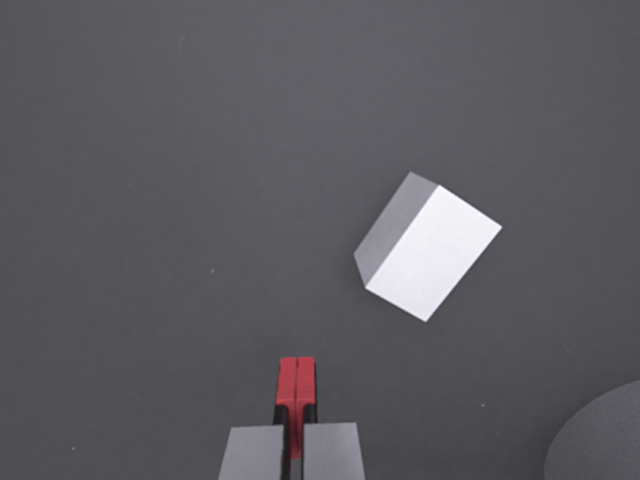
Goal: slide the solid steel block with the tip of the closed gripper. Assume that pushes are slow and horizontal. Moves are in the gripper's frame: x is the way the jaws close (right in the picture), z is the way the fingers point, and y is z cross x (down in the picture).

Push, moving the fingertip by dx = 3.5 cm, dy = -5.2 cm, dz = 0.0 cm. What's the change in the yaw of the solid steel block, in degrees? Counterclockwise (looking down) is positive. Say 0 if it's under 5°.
-35

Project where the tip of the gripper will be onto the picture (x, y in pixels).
[395, 259]

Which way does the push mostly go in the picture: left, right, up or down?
up

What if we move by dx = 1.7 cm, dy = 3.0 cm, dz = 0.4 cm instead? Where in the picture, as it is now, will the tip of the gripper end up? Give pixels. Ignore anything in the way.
[341, 432]

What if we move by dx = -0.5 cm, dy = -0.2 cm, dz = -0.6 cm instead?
[284, 391]

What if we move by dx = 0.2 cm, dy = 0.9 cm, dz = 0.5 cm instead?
[303, 394]

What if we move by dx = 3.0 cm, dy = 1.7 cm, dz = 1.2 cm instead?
[369, 392]
